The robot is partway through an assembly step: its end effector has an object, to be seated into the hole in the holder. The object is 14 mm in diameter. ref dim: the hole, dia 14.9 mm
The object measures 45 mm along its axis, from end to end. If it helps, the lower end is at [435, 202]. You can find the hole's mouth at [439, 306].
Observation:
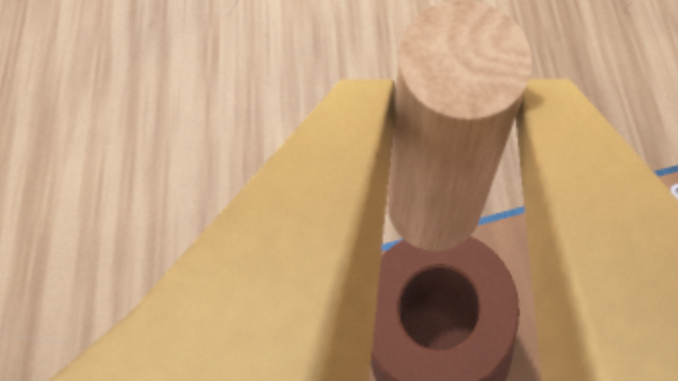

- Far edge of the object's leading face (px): [433, 156]
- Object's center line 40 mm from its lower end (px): [460, 79]
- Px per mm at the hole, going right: 5.4
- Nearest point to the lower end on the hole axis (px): [435, 210]
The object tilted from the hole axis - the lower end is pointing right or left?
Left
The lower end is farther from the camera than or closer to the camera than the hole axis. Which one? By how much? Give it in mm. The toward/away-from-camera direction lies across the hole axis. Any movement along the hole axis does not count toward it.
Farther, 1.2 mm
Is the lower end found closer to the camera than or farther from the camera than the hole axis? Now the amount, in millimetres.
Farther, 1.2 mm
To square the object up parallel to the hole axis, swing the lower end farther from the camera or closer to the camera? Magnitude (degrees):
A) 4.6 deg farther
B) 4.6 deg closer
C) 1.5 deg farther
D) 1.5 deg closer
B
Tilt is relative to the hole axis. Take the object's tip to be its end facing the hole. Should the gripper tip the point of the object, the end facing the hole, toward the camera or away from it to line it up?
Toward the camera
